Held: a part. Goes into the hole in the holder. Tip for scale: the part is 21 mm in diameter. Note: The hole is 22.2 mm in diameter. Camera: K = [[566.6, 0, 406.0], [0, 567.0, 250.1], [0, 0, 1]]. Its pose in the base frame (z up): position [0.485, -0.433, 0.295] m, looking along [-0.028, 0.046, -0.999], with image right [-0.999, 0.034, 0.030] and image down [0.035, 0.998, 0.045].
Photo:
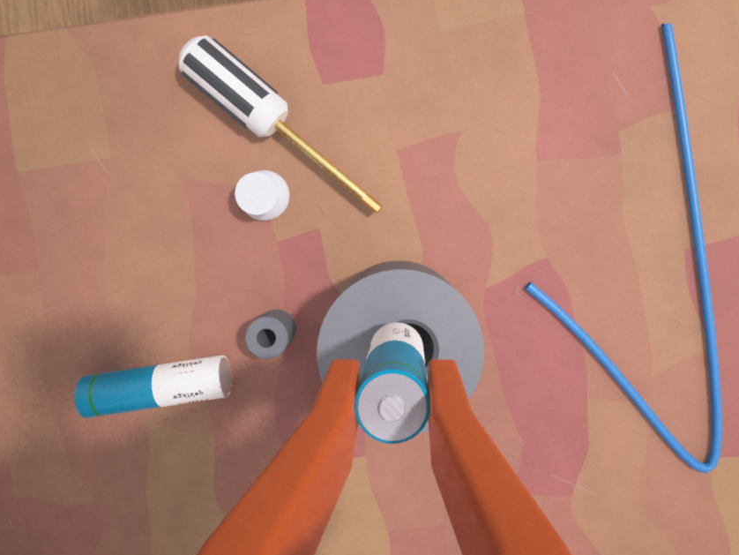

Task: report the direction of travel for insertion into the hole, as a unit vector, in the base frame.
[0.00, 0.00, -1.00]
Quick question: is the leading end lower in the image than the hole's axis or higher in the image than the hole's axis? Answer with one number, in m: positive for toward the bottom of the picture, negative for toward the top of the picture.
-0.0034
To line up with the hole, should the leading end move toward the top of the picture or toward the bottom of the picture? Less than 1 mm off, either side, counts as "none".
down
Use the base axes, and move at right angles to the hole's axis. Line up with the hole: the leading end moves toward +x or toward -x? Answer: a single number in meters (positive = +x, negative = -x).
-0.0048
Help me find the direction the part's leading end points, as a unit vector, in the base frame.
[-0.03, -0.01, -1.00]
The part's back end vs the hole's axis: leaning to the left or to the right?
left
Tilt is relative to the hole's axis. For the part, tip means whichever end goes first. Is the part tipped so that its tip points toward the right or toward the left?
Its tip points toward the right.
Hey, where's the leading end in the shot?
[396, 348]
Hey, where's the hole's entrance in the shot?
[408, 350]
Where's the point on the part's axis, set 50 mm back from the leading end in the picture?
[393, 385]
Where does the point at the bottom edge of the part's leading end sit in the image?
[396, 374]
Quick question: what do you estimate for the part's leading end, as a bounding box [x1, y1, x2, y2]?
[370, 322, 422, 374]
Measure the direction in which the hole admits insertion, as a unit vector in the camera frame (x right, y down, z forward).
[-0.03, -0.05, 1.00]
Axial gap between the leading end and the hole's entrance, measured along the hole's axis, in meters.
Can't tell exactly from nearly end-on: probably 0.0040 to 0.0290 m. A look from the side would settle it.
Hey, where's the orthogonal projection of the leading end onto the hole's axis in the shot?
[409, 356]
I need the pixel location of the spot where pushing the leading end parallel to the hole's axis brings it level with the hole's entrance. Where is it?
[396, 342]
